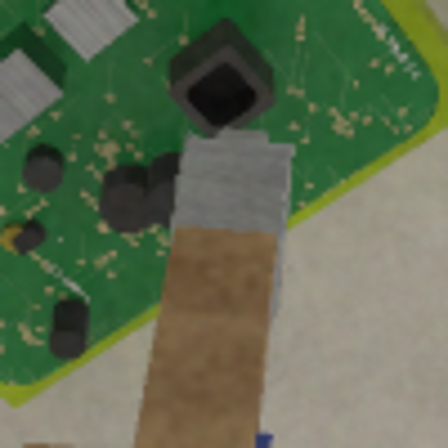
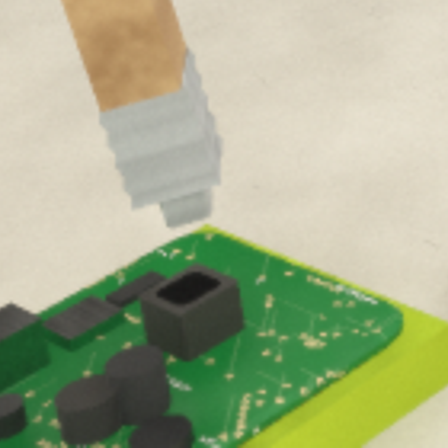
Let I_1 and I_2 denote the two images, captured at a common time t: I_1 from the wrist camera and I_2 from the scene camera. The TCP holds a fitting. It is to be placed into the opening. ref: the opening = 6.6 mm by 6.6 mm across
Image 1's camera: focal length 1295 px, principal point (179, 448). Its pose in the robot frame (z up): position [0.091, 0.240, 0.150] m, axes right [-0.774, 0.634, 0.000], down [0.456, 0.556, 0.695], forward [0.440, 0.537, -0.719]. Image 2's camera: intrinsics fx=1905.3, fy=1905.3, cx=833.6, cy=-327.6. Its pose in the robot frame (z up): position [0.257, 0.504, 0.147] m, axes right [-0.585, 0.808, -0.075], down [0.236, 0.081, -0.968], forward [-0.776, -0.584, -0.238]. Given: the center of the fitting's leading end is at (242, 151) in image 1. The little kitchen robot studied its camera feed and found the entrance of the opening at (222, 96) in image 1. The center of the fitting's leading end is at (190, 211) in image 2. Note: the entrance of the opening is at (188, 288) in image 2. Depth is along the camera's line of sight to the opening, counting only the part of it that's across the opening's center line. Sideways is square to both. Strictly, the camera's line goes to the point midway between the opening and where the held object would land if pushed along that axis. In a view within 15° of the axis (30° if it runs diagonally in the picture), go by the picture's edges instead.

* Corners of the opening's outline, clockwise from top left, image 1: (181, 92), (227, 58), (263, 100), (217, 133)
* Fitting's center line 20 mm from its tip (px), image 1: (224, 275)
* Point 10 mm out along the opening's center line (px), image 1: (224, 143)
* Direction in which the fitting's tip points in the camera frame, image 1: [0.12, -0.75, 0.65]
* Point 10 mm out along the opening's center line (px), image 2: (176, 218)
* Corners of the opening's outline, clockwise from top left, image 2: (151, 293), (194, 269), (225, 282), (182, 308)
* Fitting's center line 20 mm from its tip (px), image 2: (145, 79)
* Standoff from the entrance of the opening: 11 mm
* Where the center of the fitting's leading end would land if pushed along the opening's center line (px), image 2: (203, 287)
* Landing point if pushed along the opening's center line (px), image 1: (239, 100)
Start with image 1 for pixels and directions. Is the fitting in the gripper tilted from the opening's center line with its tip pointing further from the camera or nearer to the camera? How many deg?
Nearer, 5°
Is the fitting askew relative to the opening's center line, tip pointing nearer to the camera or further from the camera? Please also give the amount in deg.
Nearer, 5°
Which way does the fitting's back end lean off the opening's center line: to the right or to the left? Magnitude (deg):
Left, 7°
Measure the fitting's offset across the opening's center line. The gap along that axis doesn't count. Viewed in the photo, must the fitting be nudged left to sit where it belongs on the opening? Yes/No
Yes
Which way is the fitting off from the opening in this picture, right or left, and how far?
Right, 2 mm
